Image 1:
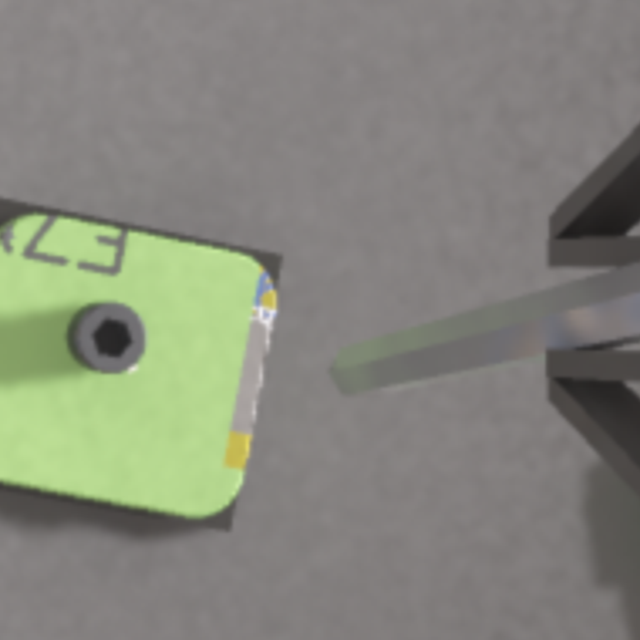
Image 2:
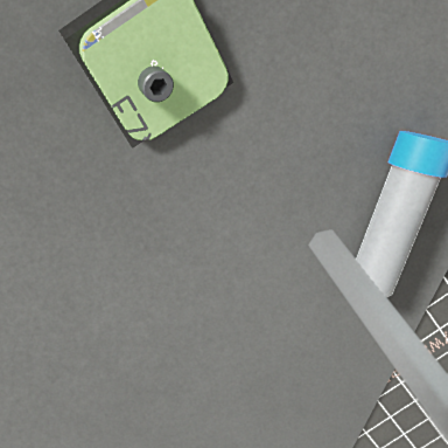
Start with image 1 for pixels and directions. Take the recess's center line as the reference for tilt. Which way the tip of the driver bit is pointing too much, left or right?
It points too much to the right.

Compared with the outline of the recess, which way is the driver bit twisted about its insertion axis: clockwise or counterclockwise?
It's twisted counterclockwise.

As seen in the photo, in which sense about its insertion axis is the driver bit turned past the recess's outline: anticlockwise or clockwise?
anticlockwise

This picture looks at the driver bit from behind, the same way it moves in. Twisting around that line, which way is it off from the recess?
Counterclockwise.

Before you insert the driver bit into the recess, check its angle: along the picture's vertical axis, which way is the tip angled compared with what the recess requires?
Down
